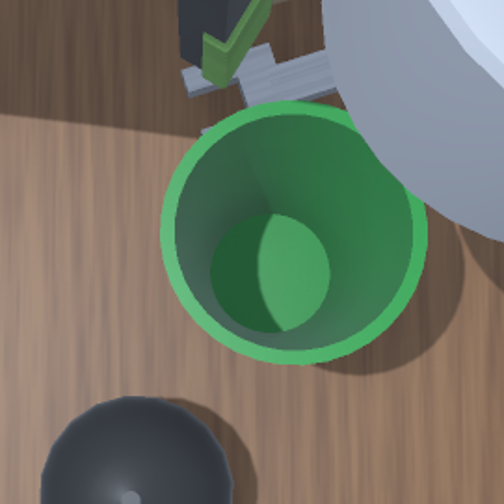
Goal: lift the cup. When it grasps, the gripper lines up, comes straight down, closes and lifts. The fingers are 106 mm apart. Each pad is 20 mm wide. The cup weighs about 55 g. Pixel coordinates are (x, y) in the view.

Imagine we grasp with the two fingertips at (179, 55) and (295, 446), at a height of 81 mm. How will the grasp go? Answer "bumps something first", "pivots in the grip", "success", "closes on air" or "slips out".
success
